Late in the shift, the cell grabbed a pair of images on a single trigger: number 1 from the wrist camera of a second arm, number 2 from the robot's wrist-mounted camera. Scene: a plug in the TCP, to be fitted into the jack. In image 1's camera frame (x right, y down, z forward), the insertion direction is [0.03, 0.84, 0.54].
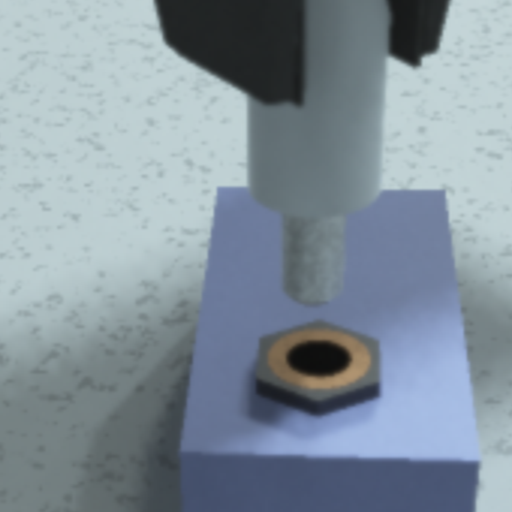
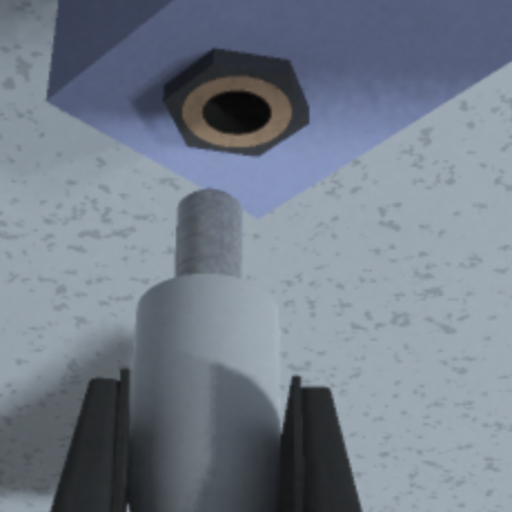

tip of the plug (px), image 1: (312, 293)
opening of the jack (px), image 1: (318, 358)
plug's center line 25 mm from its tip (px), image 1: (317, 29)
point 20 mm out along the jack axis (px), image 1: (323, 168)
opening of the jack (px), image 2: (236, 112)
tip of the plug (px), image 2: (209, 202)
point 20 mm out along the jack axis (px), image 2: (235, 306)
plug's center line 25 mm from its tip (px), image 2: (203, 477)
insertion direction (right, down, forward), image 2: [0.01, -0.76, 0.65]
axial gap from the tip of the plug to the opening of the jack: 8.8 mm
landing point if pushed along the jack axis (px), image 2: (211, 122)
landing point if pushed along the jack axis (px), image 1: (310, 374)
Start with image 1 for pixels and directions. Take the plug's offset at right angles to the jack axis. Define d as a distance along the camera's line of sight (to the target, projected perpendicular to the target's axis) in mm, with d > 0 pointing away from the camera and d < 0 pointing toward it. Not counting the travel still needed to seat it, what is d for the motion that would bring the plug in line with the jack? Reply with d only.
2.5
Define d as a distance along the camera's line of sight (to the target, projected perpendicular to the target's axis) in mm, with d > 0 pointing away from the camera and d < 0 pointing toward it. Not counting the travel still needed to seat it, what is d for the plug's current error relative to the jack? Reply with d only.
-2.5
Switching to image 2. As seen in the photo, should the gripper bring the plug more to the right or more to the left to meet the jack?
It should bring it more to the right.
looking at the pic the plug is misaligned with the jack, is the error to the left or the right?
to the left
